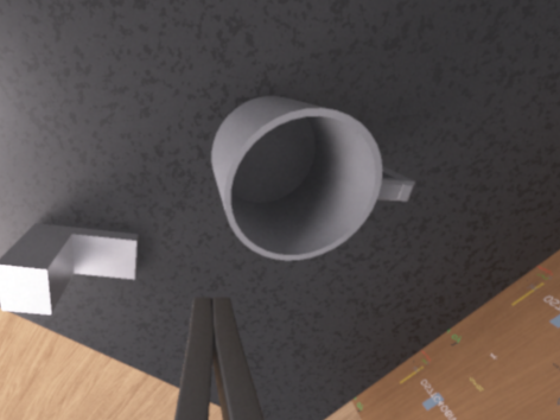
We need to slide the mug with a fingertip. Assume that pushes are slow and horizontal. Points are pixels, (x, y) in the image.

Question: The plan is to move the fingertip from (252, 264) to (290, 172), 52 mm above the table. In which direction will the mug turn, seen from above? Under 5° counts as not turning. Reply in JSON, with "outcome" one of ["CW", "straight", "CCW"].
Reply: {"outcome": "straight"}

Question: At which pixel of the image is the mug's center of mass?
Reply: (285, 168)

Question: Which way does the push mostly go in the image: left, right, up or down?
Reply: up
